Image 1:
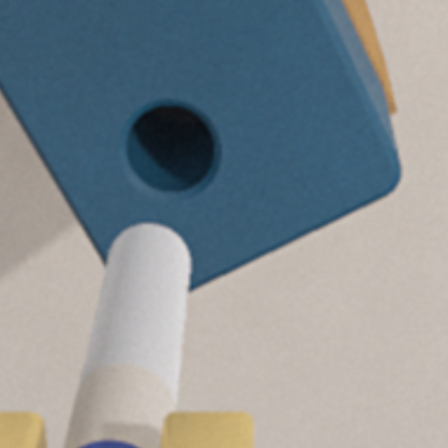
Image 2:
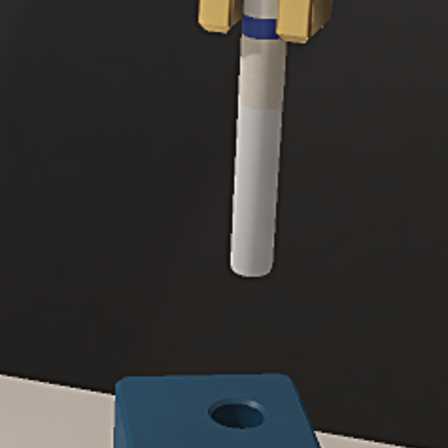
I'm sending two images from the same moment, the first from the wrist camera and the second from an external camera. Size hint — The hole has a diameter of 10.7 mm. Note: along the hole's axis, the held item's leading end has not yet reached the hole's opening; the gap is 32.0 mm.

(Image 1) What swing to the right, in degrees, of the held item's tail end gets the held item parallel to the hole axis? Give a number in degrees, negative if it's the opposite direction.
-1.0

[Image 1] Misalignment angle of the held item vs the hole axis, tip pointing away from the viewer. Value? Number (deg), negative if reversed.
0.3

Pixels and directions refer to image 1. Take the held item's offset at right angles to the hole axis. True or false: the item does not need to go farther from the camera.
True

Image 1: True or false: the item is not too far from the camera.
False
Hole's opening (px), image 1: [170, 151]
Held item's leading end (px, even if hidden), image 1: [149, 259]
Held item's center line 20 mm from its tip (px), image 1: [136, 339]
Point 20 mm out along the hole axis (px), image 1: [157, 205]
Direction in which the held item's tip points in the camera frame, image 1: [0.00, -0.50, 0.86]
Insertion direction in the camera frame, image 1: [0.01, -0.51, 0.86]
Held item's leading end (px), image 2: [251, 268]
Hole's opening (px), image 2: [238, 413]
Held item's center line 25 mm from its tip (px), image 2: [257, 149]
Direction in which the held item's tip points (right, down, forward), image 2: [0.00, 0.90, 0.43]
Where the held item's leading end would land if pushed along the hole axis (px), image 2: [240, 409]
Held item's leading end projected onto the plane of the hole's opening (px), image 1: [170, 164]
